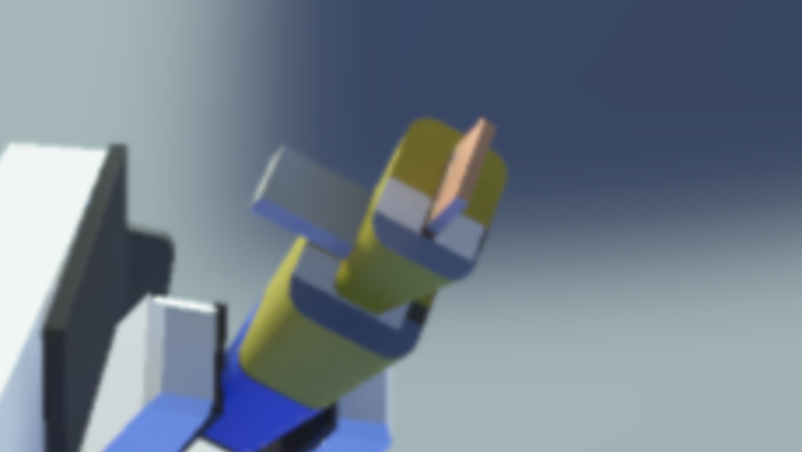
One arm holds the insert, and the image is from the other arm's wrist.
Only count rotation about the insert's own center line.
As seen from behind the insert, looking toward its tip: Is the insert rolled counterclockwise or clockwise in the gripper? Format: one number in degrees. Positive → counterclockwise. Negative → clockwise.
21
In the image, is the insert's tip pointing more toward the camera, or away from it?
toward
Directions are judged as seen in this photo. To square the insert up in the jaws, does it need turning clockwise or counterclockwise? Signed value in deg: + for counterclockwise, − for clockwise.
21
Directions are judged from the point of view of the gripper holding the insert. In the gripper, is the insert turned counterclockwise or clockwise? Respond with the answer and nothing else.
counterclockwise
